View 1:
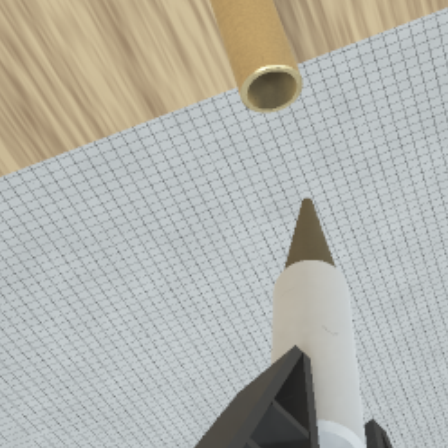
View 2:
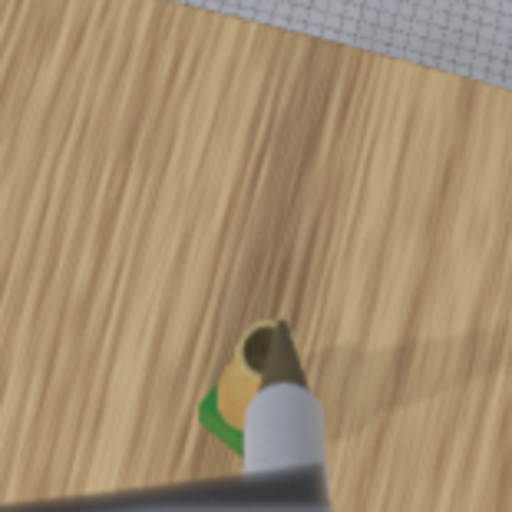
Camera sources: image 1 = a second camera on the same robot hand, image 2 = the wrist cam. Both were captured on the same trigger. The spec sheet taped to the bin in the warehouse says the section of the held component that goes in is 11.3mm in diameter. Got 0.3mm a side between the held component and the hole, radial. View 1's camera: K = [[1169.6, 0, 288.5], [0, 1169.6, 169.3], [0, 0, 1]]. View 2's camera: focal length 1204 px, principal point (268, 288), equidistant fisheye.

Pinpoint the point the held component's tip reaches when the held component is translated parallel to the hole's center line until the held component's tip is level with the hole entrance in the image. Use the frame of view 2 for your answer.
(271, 350)

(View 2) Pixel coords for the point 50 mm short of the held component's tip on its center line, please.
(284, 430)

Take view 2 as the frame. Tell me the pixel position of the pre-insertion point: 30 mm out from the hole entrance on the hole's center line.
(276, 329)

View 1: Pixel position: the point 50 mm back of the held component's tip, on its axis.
(311, 306)

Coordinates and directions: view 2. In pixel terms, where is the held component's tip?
(281, 324)

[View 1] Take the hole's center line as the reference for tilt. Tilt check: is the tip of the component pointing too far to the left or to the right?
right

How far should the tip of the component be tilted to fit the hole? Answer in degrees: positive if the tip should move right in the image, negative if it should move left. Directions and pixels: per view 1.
-6°

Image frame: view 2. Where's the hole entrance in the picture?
(268, 350)

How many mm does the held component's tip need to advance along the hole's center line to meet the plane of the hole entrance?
34.8 mm

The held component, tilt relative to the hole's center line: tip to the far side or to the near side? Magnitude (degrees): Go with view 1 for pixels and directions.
far side, 31 degrees

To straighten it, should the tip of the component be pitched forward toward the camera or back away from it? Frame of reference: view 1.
The tip should be pitched forward toward the camera.

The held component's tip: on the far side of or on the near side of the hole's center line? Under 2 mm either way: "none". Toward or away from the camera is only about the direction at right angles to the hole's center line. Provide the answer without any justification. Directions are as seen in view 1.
none

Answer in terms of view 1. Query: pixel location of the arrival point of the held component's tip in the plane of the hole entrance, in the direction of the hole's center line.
(269, 92)

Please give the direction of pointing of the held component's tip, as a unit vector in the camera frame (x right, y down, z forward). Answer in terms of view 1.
[0.00, -0.33, 0.94]

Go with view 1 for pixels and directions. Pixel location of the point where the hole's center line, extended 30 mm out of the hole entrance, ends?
(304, 184)

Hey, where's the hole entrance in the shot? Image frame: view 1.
(272, 90)

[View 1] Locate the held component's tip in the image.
(307, 202)

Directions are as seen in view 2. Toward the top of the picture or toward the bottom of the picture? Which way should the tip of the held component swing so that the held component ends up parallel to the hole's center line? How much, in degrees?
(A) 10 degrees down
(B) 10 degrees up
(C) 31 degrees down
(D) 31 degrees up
C
